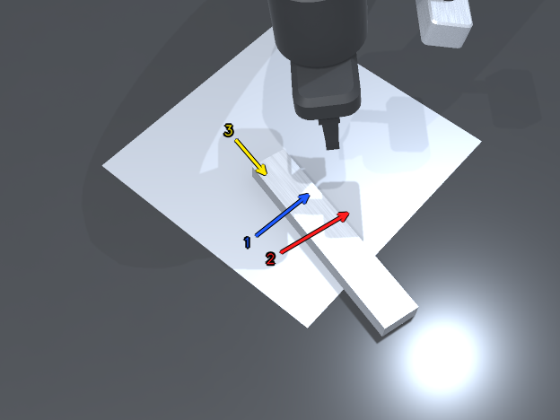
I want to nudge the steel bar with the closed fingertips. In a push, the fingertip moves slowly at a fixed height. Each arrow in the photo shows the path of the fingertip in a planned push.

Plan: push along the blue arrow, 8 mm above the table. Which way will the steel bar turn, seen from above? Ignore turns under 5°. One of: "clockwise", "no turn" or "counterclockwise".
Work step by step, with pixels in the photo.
The push goes from [256, 235] to [307, 195].
In the photo, it goes mostly right.
The center of mass is at [330, 237].
The push's line passes above the center of mass.
Pushing right, above the center of mass, turns it clockwise.
Answer: clockwise
